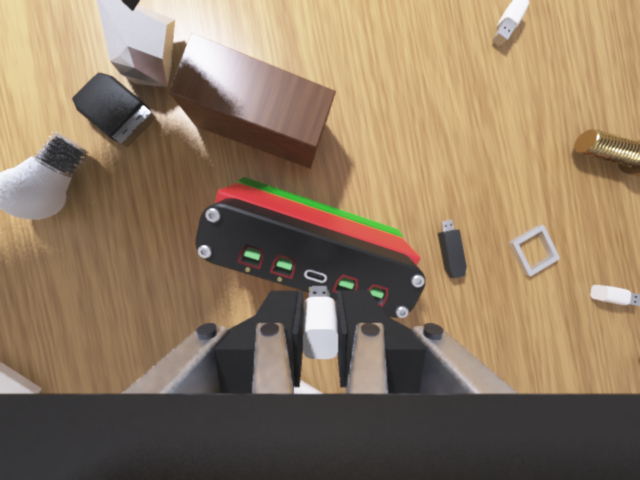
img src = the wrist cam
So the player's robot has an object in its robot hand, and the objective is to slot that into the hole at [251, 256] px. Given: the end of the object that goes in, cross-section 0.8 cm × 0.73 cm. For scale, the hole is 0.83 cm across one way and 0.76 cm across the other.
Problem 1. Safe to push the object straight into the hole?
No. Roll the object 19° clockwise, as seen from its tail end. Move the object 31 mm left and 2 mm towards the camera. Then slide it straight in.
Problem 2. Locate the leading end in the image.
[319, 294]
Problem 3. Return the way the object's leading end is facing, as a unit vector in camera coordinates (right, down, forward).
[-0.02, -0.29, 0.96]
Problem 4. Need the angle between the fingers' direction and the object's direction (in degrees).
2°
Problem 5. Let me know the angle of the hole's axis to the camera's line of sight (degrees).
26°
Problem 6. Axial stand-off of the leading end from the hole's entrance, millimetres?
14 mm
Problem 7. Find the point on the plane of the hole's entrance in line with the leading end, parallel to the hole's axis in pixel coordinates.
[319, 278]
